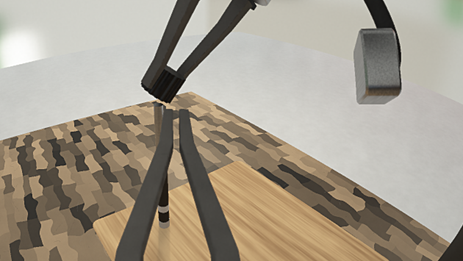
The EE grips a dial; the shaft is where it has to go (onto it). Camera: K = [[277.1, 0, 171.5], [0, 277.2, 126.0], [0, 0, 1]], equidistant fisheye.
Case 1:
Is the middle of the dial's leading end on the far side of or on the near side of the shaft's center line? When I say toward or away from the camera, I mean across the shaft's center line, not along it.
far side

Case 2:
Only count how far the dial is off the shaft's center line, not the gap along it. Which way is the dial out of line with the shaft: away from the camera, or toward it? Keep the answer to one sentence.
It is out of line away from the camera.

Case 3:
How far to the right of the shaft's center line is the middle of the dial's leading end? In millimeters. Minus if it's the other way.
-1.6

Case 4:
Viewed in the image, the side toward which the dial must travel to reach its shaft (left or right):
Right

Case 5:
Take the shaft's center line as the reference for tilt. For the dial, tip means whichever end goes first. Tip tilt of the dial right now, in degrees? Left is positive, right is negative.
+35°

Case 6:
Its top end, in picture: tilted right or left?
right

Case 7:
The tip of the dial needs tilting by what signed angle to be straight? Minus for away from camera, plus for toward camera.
-4°

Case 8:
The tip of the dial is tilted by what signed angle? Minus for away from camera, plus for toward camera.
+4°

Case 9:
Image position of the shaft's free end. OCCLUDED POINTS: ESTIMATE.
(158, 104)

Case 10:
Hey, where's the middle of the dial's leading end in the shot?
(155, 93)

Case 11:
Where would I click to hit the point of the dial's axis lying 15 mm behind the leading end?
(165, 78)

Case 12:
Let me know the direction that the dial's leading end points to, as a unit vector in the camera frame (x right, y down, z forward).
[-0.55, 0.78, 0.30]

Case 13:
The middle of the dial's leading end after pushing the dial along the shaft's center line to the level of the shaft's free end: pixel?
(156, 102)

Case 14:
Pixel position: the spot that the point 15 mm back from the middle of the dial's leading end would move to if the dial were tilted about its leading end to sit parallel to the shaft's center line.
(155, 76)
